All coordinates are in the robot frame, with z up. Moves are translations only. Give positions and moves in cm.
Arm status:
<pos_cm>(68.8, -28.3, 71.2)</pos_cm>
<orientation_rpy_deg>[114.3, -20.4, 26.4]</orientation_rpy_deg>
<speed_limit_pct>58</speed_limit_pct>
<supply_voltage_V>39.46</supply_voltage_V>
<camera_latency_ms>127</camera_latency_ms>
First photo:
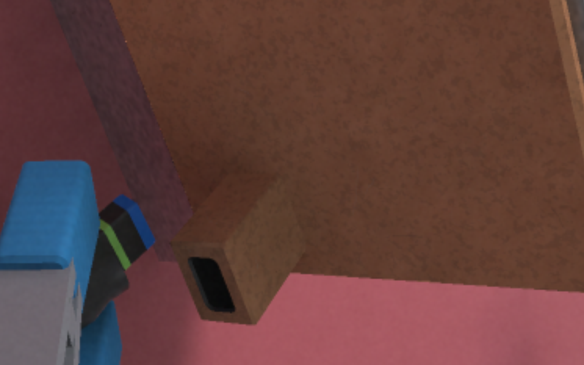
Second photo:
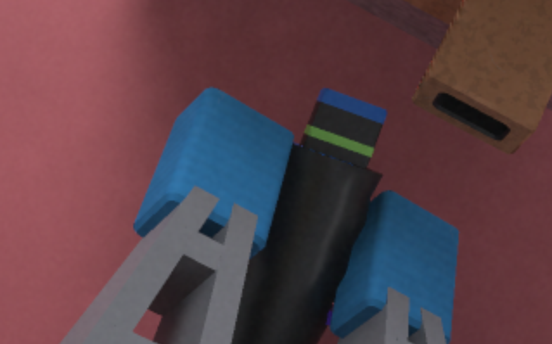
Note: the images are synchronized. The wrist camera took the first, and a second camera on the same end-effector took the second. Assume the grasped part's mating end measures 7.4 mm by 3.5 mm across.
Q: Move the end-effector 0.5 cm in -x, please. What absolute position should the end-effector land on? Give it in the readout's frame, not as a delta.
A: (68.3, -28.3, 71.2)
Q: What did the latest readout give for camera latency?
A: 127 ms
